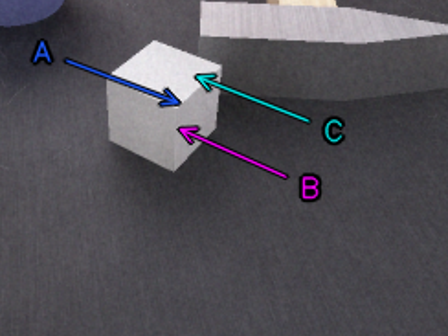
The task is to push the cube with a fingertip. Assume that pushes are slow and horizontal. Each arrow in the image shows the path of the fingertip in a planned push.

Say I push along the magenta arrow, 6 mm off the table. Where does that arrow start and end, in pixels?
From [285, 176] to [180, 129]

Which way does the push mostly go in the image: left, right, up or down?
left

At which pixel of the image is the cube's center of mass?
[163, 104]

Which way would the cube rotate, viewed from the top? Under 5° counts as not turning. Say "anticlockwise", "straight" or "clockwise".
straight
